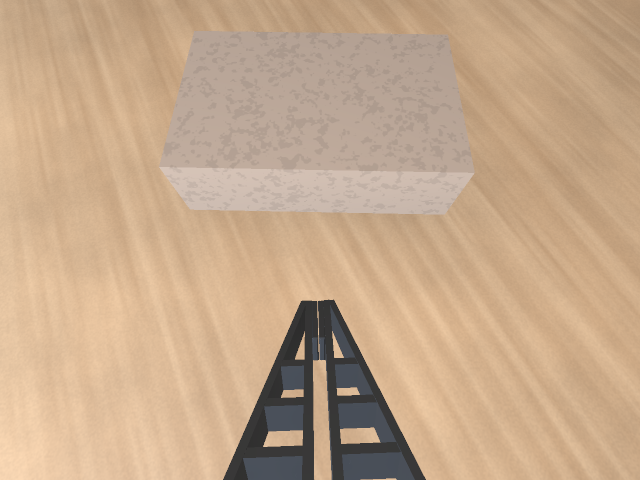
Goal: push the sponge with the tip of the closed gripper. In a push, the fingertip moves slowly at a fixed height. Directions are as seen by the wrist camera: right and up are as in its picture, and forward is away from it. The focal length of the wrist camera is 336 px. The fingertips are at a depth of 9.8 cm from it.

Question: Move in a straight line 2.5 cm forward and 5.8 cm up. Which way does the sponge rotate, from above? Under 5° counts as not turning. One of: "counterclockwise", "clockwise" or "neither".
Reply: neither

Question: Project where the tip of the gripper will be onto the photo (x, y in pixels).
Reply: (319, 139)

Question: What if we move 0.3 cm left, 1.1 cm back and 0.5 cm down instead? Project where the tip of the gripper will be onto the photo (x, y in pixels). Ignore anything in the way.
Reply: (305, 340)
